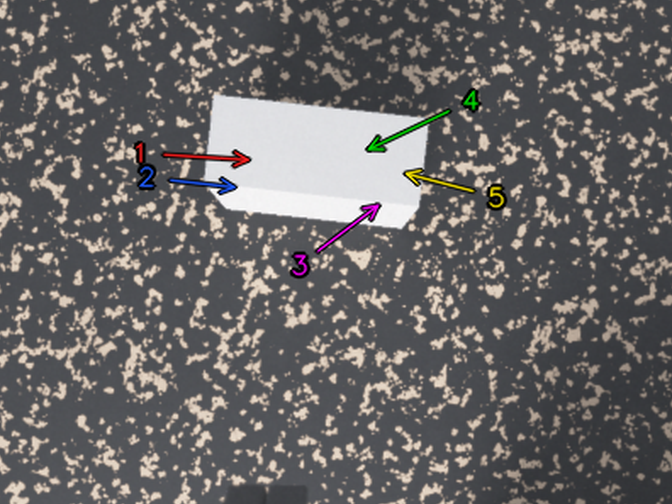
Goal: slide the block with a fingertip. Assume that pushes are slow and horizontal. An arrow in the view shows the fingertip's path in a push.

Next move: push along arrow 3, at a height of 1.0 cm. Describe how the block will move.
It slides, and turns counterclockwise by about 20° (seen from above).
